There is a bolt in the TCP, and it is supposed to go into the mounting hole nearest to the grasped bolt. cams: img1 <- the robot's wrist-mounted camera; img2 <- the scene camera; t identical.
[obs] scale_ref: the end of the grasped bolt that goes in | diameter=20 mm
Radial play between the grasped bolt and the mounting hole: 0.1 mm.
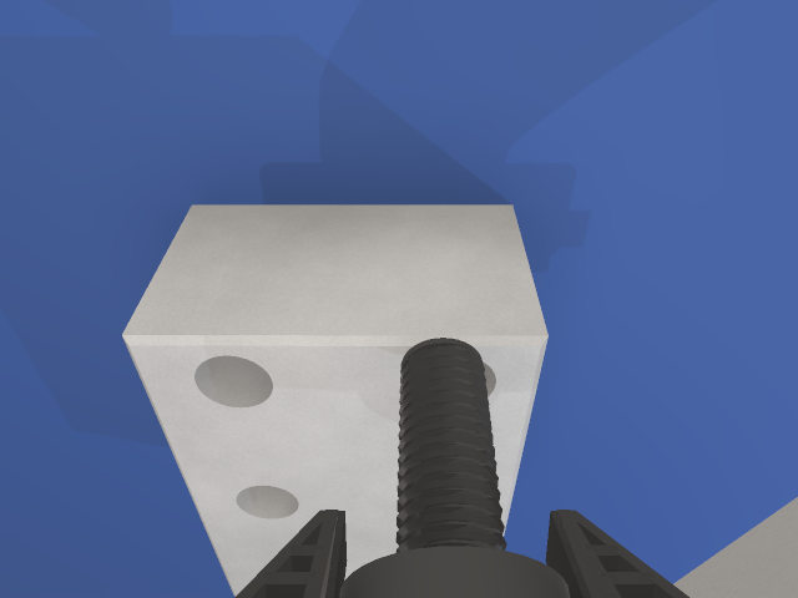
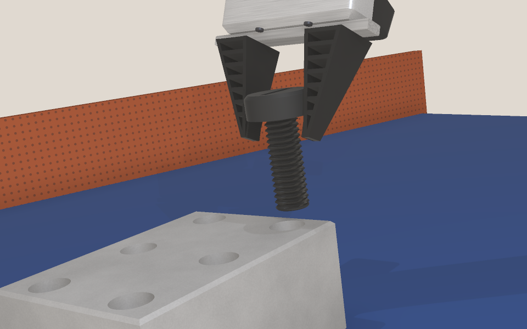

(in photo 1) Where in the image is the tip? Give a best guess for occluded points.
(441, 365)
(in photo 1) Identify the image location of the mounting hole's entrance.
(457, 383)
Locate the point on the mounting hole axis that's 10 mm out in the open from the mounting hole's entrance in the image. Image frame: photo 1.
(459, 413)
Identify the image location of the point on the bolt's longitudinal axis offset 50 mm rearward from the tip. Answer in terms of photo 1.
(452, 581)
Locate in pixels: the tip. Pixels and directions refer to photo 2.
(292, 206)
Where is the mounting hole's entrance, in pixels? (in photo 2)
(287, 225)
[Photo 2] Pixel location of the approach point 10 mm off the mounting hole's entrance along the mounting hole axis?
(284, 208)
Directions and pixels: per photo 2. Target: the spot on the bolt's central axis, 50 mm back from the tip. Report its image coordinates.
(281, 121)
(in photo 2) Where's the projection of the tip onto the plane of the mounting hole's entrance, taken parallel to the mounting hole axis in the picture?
(294, 218)
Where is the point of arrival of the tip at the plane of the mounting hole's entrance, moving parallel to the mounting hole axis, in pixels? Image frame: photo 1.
(440, 344)
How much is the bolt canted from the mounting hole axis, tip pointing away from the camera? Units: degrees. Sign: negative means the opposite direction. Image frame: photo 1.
-1
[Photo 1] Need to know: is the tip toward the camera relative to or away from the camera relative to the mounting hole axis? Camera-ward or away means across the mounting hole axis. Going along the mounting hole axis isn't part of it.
Toward
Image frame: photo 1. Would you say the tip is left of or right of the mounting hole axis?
Left
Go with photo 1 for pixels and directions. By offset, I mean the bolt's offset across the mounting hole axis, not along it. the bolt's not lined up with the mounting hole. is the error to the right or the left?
to the left
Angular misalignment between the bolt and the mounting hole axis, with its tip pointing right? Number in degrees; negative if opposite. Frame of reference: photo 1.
1
